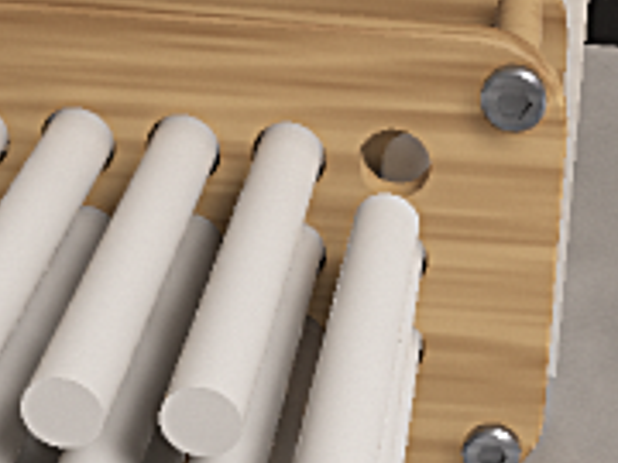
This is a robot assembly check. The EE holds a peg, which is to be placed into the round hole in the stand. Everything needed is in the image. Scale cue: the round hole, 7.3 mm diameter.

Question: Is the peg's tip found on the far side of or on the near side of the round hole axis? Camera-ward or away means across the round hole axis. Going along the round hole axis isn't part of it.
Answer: Far side
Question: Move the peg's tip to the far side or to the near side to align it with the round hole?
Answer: Near side
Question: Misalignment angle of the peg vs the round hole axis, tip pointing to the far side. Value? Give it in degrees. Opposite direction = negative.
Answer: -1
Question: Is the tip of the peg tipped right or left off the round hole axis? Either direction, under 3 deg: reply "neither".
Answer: neither
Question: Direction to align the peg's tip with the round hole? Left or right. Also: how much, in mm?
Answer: 0.4 mm left
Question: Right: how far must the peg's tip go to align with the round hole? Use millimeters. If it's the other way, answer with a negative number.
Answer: -0.4
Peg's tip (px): (386, 223)
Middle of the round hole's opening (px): (394, 164)
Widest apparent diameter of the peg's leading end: 66 px
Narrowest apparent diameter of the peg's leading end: 58 px
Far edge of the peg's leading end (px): (380, 252)
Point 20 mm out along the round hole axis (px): (375, 255)
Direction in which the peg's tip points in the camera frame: [0.03, -0.60, 0.80]
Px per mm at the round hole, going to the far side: 9.4
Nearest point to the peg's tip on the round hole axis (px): (385, 206)
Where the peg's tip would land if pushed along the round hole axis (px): (395, 180)
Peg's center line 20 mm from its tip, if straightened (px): (366, 326)
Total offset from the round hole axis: 1.8 mm
